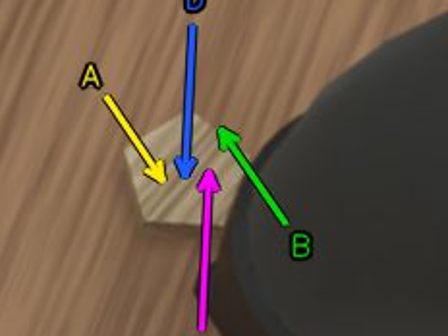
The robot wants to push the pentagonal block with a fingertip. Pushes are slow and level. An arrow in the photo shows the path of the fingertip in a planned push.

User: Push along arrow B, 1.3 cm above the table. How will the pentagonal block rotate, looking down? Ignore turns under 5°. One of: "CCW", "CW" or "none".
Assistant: CCW
